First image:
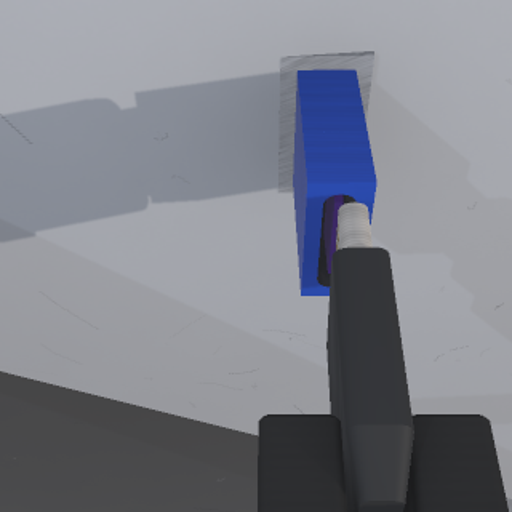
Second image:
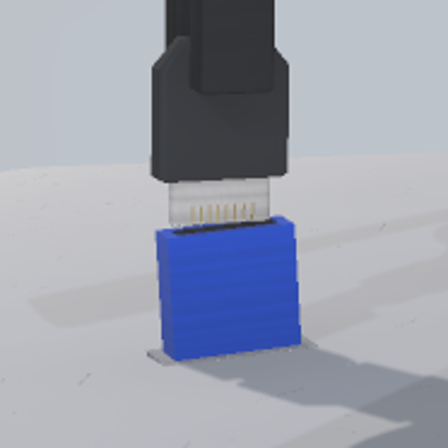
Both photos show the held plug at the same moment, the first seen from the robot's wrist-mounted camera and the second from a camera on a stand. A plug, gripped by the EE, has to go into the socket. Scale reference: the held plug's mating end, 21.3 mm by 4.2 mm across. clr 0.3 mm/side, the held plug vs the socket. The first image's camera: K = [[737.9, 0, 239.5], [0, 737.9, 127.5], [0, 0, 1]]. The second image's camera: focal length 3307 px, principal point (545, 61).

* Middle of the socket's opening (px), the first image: (335, 243)
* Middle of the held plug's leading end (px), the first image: (349, 245)
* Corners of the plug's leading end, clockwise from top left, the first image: (338, 201), (368, 201), (359, 283), (333, 283)
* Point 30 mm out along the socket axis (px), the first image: (359, 440)
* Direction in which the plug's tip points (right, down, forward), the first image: [0.02, -0.72, 0.69]
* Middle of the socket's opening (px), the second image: (225, 226)
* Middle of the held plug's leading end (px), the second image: (219, 221)
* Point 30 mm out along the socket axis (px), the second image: (216, 81)
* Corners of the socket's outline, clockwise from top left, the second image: (170, 231), (272, 218), (279, 222), (176, 235)
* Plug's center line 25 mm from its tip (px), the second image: (220, 100)
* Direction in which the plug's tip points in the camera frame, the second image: [-0.03, 0.99, 0.16]
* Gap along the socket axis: 1 mm
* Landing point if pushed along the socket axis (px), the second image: (219, 225)
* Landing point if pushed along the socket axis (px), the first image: (349, 241)
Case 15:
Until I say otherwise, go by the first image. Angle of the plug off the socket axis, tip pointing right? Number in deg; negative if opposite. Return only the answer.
+1.9
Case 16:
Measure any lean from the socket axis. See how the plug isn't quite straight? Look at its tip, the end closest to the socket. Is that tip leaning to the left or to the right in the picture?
Right
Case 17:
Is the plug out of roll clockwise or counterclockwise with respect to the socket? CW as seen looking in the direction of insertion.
Counterclockwise
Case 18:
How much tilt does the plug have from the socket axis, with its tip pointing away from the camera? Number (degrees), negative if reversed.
-3.6
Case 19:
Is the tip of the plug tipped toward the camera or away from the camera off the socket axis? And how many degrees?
Toward, 3.6°
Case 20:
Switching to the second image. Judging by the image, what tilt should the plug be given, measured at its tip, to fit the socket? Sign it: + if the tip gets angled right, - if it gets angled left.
4.0°
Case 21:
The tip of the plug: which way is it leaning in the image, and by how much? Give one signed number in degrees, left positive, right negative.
4.0°
